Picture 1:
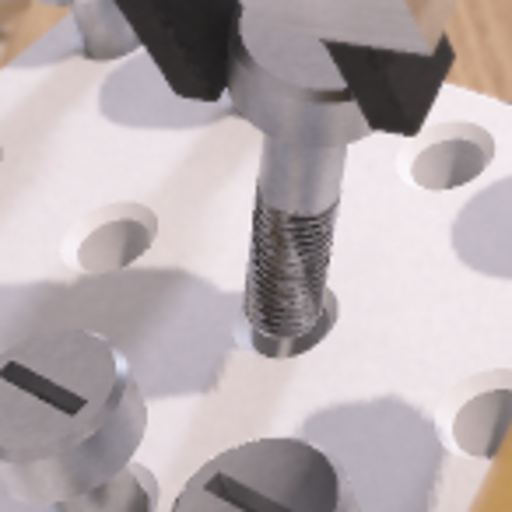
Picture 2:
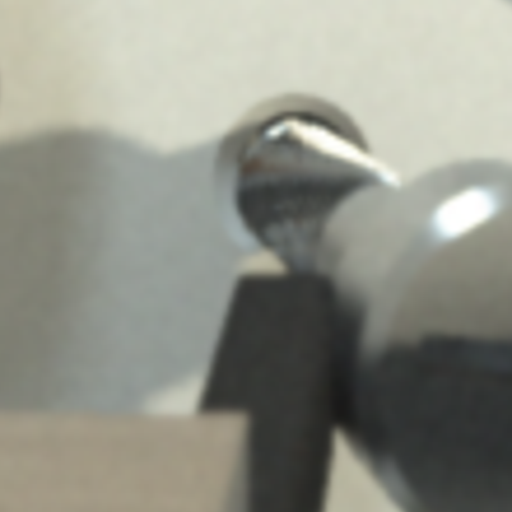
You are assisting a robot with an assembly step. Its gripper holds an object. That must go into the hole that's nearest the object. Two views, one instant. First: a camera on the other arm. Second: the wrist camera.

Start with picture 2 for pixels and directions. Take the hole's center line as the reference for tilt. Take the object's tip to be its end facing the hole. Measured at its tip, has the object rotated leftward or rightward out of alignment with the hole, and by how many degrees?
Leftward, 22°
